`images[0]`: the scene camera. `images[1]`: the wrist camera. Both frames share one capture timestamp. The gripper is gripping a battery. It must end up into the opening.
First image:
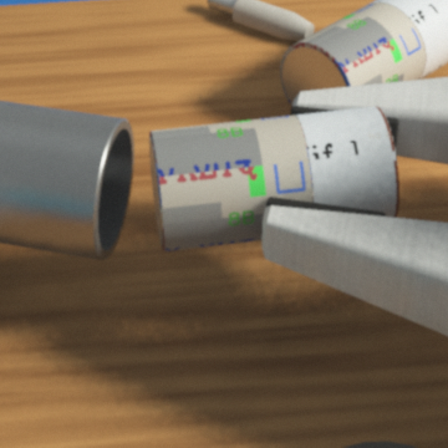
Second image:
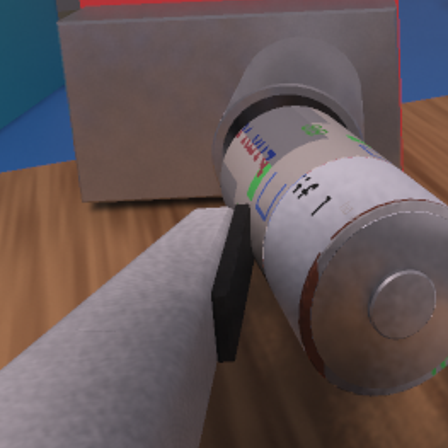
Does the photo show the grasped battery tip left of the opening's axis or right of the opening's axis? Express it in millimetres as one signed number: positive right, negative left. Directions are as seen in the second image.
0.6

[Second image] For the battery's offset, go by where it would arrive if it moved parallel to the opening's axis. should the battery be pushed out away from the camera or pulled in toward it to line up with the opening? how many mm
pushed out away from the camera, 0.8 mm

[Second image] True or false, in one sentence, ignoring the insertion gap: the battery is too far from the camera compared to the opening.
False, it is not too far from the camera.

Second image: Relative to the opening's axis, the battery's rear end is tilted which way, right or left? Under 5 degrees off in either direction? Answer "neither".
right

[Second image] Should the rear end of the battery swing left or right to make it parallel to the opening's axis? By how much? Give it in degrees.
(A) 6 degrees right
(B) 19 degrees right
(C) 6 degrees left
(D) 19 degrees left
D

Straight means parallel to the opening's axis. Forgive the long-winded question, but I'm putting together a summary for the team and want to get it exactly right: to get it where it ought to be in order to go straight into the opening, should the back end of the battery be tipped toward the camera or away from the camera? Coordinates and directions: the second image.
Away

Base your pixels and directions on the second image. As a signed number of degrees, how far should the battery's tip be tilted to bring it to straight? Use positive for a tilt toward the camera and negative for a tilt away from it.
+8°
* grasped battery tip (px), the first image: [155, 191]
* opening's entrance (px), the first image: [115, 189]
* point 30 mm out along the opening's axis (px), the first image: [252, 210]
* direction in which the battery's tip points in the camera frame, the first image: [-0.99, 0.11, -0.06]
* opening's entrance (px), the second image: [288, 157]
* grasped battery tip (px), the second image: [289, 172]
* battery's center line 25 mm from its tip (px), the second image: [333, 223]
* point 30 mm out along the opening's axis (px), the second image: [274, 231]
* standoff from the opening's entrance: 8.6 mm
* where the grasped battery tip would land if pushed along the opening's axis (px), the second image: [292, 154]
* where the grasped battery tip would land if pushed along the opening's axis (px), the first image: [116, 185]
